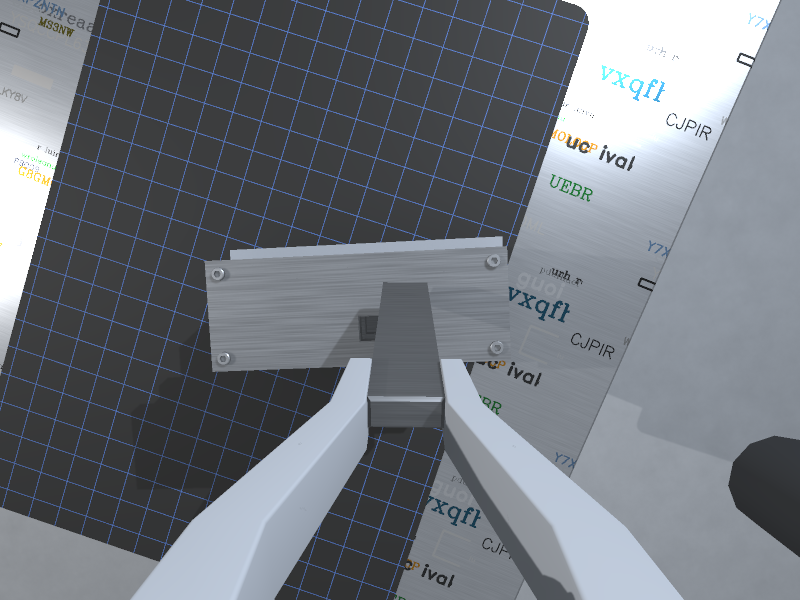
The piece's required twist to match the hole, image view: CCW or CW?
CCW
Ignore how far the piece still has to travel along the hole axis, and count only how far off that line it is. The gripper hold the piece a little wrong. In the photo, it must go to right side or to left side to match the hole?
Left side
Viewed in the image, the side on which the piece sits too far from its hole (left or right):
Right
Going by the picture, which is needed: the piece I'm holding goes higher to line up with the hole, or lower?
lower
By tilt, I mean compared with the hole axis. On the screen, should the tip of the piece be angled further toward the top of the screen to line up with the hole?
No
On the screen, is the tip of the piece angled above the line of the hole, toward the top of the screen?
Yes
